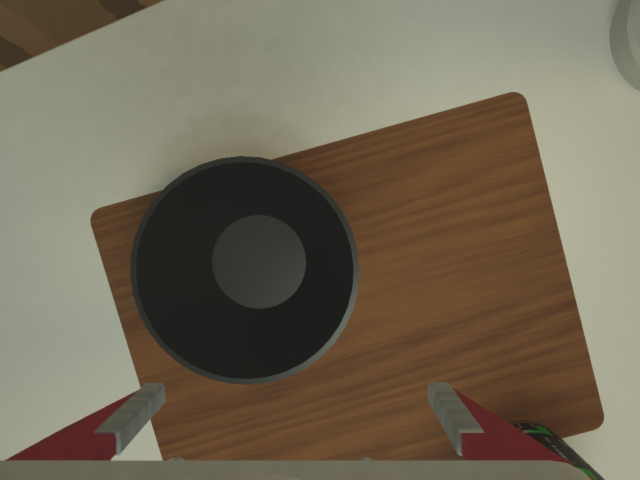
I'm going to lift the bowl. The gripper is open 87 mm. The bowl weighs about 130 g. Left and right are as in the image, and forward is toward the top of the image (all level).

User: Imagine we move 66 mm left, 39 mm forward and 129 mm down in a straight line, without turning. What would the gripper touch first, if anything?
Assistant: The bowl
